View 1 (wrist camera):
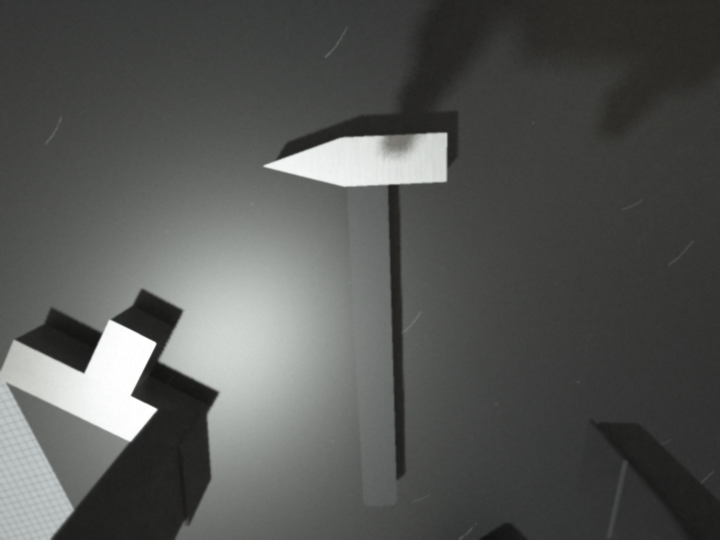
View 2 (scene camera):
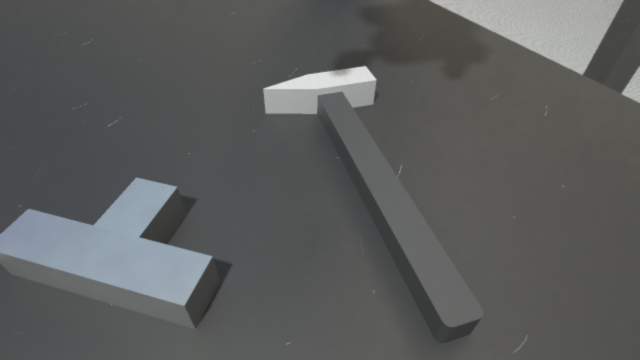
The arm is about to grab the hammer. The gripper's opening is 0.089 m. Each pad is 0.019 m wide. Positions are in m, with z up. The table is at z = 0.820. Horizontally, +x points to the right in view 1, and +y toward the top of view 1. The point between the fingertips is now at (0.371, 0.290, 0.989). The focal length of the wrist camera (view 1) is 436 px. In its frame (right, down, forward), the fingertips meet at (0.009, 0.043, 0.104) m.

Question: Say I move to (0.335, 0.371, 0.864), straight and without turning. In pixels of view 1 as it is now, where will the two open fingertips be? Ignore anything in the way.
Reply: (209, 123) and (399, 129)

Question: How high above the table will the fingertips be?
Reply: 0.044 m

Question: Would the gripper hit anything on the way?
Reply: No
